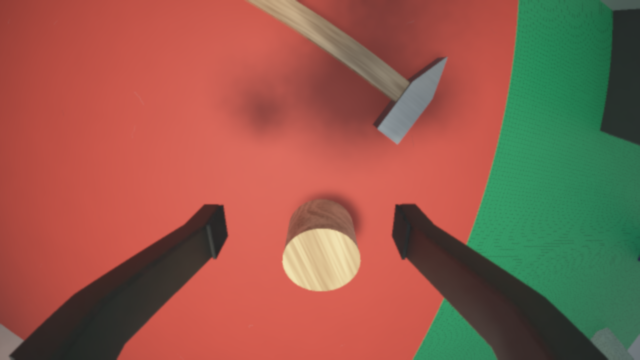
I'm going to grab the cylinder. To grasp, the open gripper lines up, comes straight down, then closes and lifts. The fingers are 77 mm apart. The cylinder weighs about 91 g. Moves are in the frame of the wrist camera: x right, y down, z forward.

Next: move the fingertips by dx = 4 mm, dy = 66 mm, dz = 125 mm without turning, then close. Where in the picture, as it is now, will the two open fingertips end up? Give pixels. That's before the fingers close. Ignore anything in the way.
(276, 273) and (360, 272)

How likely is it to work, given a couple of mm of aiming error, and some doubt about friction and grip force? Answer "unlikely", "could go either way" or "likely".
unlikely
